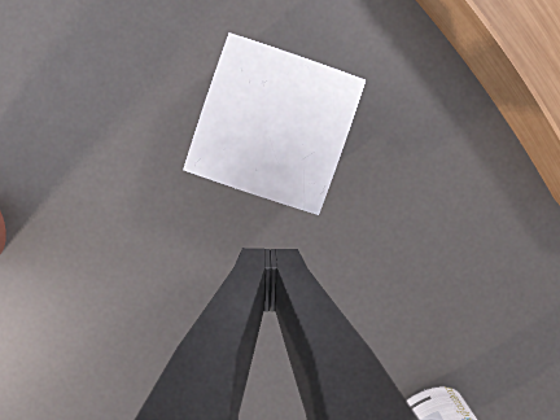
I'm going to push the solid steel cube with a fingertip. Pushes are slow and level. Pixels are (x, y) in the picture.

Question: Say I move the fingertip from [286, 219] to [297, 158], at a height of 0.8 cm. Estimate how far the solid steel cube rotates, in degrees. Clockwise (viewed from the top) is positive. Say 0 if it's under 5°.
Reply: -19
